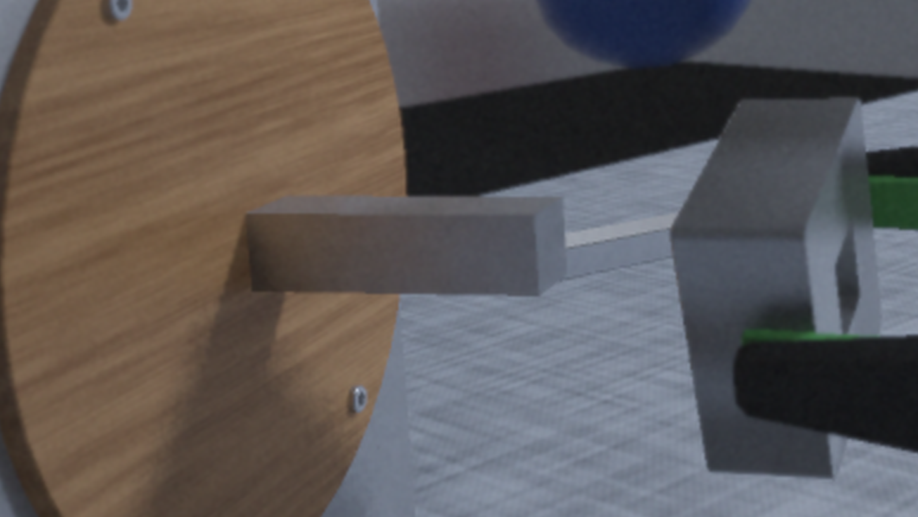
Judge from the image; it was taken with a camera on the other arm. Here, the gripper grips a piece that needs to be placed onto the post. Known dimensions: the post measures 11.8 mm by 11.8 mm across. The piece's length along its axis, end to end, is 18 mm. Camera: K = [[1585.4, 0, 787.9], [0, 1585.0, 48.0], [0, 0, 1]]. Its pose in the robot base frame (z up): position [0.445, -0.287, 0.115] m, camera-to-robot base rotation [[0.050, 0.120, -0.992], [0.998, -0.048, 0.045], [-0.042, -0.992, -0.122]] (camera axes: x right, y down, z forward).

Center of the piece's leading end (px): x=725, y=278
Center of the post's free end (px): x=551, y=245
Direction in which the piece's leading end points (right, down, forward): [-0.97, 0.01, 0.24]
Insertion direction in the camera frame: [-0.98, 0.02, 0.21]
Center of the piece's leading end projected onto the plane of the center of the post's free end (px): x=549, y=275
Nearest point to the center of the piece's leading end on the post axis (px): x=727, y=247
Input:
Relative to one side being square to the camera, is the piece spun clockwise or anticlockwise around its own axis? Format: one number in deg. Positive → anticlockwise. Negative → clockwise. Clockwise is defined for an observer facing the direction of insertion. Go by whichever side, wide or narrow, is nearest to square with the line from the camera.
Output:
32
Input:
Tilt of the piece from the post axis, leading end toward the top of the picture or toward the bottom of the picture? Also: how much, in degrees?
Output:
1 deg up
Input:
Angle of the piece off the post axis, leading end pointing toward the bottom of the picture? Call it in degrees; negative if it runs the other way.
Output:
-1
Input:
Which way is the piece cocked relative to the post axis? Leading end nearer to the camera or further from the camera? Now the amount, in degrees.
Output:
2 deg further
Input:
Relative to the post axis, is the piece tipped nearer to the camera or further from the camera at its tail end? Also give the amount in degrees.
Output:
2 deg nearer
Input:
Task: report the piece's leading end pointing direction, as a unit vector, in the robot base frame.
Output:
[-0.29, -0.96, 0.00]
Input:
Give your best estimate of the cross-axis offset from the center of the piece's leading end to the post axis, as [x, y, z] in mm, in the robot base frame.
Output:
[-1.5, 0.4, 4.1]
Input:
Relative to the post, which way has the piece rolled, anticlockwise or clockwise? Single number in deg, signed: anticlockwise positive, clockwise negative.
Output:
17
